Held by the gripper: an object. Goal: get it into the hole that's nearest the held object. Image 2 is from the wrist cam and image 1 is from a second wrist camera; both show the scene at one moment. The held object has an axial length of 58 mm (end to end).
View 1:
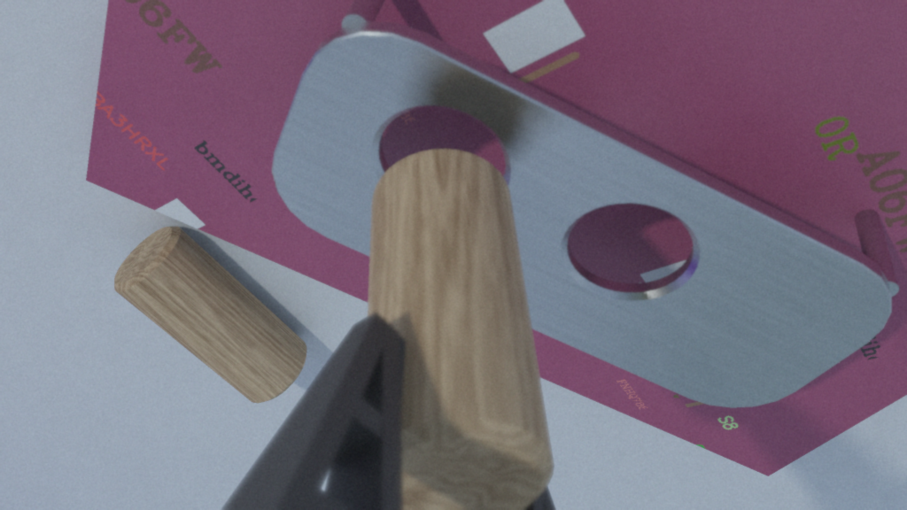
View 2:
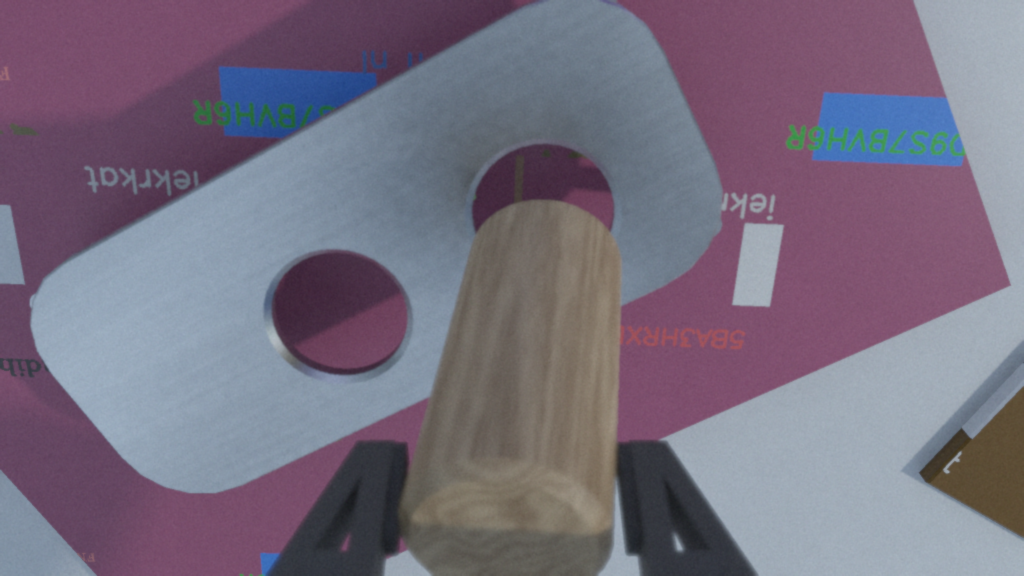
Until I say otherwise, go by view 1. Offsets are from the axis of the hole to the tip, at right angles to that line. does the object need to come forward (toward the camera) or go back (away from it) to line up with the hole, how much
back, 3 mm
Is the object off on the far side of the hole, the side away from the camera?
No
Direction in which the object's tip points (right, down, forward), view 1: [-0.05, -0.68, 0.73]
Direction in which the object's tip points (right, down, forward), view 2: [0.11, -0.58, 0.81]
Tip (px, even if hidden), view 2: (545, 260)
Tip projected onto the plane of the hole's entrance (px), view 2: (543, 234)
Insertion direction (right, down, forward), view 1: [0.18, -0.70, 0.69]
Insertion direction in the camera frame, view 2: [0.00, -0.40, 0.92]
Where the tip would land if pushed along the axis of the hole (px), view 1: (453, 158)
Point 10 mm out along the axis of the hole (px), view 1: (429, 198)
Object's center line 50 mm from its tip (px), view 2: (511, 489)
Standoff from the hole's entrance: 1.2 cm
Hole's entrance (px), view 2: (543, 215)
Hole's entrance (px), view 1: (440, 165)
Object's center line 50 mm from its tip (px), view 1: (455, 431)
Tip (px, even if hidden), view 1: (441, 200)
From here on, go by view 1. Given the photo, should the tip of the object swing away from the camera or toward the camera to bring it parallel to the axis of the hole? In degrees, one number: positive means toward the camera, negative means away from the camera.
5.4
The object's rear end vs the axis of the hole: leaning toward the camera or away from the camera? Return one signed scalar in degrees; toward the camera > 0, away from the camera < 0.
5.4
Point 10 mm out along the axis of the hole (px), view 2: (545, 235)
